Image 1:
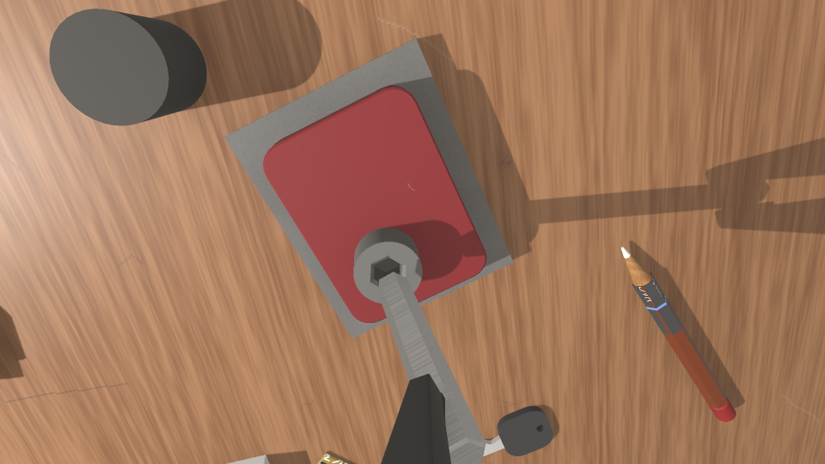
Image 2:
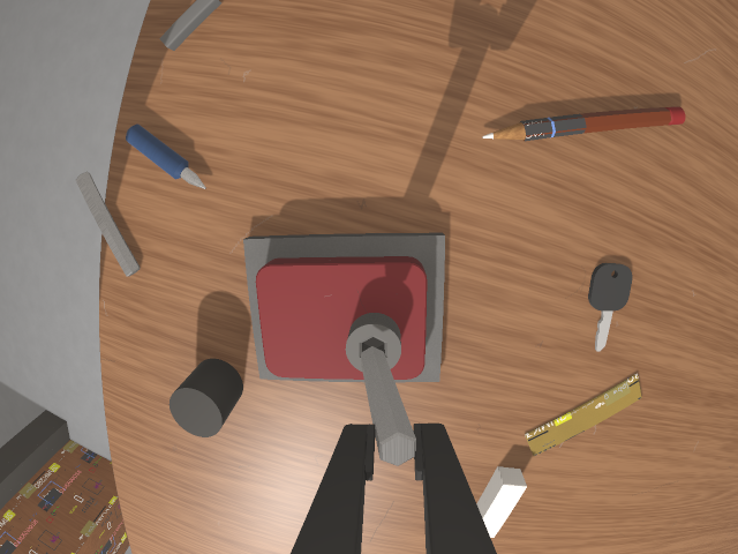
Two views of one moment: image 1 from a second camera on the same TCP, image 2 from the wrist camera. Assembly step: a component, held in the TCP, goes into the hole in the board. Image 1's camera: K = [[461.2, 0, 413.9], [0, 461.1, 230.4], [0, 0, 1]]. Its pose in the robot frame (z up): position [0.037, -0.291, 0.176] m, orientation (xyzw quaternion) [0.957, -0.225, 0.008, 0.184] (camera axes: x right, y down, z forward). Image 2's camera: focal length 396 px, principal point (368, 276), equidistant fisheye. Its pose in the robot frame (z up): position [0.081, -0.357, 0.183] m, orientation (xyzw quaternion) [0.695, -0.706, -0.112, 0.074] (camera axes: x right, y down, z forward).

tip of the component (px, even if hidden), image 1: (392, 284)
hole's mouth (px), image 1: (388, 273)
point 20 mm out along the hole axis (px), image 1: (391, 305)
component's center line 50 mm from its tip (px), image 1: (445, 413)
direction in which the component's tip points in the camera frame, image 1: [-0.26, -0.41, 0.87]
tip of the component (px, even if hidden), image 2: (372, 357)
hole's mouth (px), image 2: (373, 349)
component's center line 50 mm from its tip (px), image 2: (391, 427)
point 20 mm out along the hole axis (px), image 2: (370, 375)
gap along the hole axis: 8.5 mm
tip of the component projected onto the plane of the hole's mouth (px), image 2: (373, 347)
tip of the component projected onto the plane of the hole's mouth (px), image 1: (390, 272)
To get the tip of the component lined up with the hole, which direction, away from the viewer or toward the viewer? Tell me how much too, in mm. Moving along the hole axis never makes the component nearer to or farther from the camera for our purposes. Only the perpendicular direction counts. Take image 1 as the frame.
away, 0.3 mm
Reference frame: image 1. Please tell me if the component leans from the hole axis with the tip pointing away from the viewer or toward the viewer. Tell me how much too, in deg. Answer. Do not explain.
toward, 5°
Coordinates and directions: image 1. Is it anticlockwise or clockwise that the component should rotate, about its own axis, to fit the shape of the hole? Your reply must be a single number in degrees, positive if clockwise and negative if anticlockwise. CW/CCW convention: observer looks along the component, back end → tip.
1
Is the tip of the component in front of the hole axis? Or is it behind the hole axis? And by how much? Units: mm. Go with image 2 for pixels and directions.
in front, 0.9 mm
